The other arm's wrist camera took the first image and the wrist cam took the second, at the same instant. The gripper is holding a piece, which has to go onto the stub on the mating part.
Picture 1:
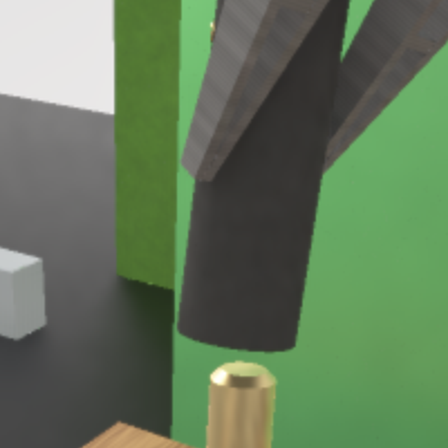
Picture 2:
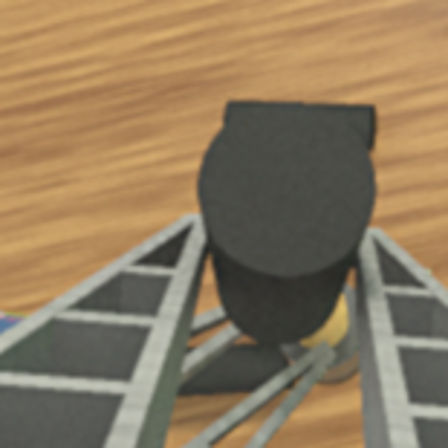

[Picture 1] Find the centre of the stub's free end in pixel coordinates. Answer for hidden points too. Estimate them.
x=244, y=369

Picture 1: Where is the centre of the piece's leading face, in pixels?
x=236, y=338

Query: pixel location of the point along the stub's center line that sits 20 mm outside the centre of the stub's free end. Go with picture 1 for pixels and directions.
x=251, y=255

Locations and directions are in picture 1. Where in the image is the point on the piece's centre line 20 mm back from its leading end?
x=252, y=218

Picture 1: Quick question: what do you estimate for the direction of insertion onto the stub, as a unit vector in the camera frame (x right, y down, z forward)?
[-0.07, 0.93, 0.35]

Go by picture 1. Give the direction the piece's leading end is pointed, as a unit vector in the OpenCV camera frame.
[-0.14, 0.95, 0.28]

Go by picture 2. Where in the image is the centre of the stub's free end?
x=305, y=284

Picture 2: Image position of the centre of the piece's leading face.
x=279, y=282

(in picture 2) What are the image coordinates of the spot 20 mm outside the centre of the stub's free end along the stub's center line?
x=296, y=261

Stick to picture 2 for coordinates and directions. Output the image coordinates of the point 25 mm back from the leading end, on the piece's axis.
x=281, y=252

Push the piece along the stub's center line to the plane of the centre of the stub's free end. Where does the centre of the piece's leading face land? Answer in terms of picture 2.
x=282, y=289

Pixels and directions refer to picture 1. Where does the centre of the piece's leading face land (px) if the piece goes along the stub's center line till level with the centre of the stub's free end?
x=233, y=374

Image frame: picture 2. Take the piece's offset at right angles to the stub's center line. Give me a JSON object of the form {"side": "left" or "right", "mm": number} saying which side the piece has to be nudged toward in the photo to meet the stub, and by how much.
{"side": "right", "mm": 4}

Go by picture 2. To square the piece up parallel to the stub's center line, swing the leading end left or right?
right

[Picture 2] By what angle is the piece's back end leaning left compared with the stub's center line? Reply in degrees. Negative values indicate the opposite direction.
-6

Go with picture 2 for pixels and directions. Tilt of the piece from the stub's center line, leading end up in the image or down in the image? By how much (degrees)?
1° up

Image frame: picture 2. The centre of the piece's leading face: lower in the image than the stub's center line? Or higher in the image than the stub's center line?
lower

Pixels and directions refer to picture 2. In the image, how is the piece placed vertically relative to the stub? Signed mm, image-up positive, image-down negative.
-1 mm
